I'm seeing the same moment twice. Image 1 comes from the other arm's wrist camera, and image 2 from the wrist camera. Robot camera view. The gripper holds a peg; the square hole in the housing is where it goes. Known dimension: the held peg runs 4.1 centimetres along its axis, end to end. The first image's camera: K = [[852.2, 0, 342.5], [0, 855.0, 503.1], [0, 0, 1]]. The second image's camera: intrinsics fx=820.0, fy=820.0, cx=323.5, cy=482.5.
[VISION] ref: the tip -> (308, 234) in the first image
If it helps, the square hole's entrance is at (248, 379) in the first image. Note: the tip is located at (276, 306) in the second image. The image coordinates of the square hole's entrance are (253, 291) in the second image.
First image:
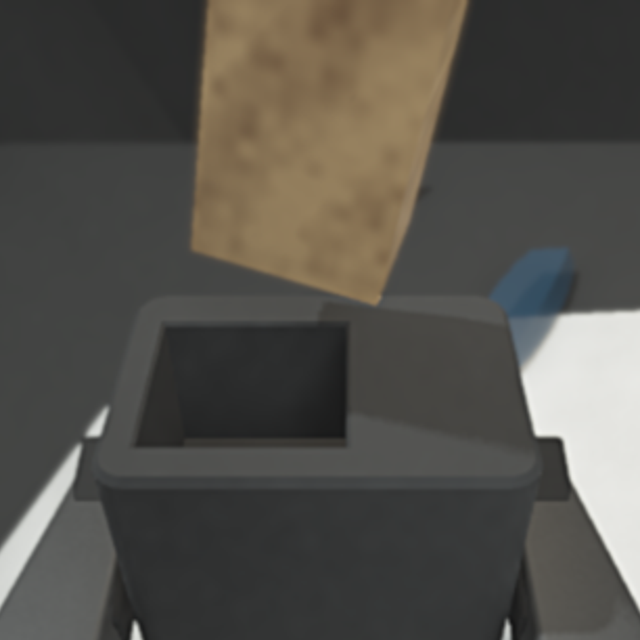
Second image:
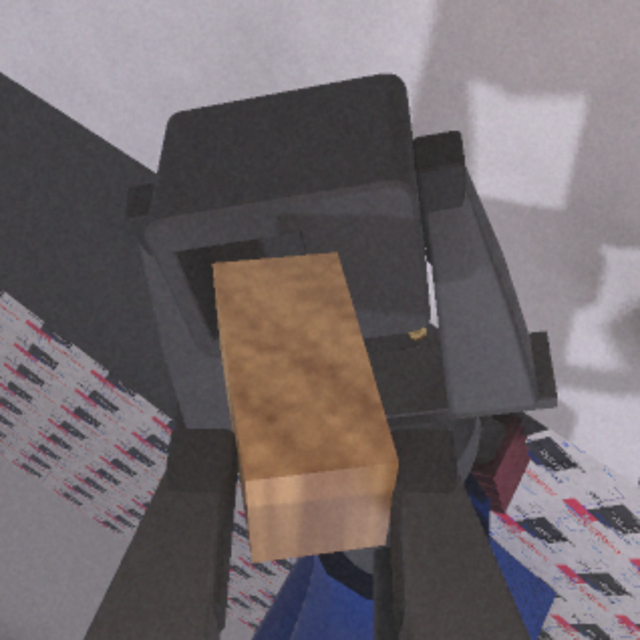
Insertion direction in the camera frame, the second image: [0.01, -0.83, 0.56]

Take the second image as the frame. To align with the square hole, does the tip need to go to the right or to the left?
Left

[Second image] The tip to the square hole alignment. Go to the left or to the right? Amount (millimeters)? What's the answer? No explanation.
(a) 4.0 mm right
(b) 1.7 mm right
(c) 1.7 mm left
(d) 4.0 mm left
d

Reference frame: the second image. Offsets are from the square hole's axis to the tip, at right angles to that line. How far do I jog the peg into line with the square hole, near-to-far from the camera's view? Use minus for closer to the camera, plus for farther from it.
+9.5 mm
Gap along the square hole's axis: 13.0 mm
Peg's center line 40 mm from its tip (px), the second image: (319, 509)
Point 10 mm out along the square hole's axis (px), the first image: (240, 300)

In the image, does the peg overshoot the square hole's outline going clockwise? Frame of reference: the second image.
Yes.
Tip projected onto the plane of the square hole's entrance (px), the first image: (311, 337)
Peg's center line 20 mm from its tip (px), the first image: (343, 30)

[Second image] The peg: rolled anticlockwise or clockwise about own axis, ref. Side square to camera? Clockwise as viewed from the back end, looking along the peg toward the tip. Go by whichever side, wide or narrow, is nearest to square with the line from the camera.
Clockwise
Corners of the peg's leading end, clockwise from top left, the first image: (249, 173), (409, 220), (376, 305), (190, 250)
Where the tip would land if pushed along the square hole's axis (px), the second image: (279, 251)

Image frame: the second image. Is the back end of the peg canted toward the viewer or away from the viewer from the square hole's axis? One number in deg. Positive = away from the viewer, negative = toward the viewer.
-3
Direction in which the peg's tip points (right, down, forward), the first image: [-0.19, 0.68, 0.70]
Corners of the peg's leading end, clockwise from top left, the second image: (212, 263), (337, 252), (332, 343), (221, 355)

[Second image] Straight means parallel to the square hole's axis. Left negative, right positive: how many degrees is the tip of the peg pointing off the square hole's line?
-10°
